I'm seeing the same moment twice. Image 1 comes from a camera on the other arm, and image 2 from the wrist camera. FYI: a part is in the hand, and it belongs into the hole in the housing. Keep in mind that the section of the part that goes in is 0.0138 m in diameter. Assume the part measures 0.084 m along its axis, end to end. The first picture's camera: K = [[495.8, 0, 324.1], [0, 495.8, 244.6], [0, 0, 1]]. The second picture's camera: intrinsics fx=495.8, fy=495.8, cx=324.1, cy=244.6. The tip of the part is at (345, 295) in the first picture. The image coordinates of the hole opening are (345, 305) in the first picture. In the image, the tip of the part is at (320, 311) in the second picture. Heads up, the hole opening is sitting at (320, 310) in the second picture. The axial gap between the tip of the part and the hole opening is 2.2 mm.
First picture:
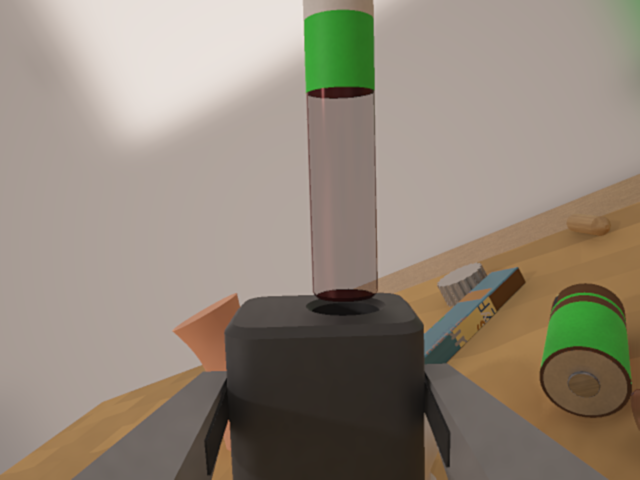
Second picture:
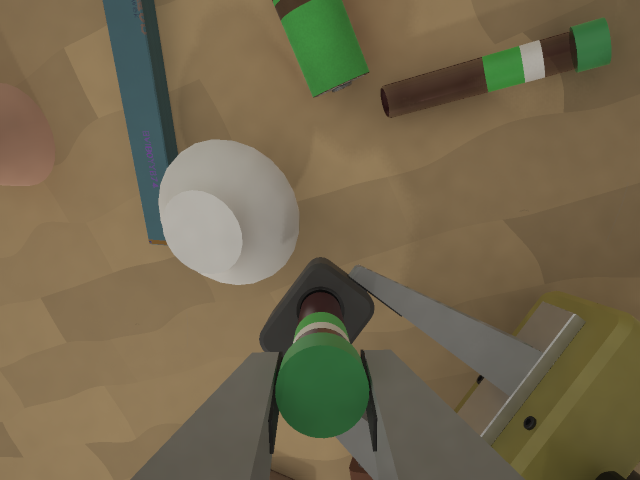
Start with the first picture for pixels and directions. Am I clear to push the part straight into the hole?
Yes. It's lined up and straight, so slide it straight in.
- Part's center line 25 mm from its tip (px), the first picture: (342, 175)
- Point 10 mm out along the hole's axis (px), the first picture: (344, 258)
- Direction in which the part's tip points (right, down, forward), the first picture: [0.03, 0.99, 0.13]
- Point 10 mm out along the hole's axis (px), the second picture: (320, 315)
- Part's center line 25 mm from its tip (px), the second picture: (320, 326)
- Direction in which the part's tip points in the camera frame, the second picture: [-0.01, -0.03, 1.00]
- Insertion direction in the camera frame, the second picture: [-0.01, -0.03, 1.00]
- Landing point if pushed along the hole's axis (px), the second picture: (320, 310)
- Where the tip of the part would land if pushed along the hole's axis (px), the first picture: (345, 305)
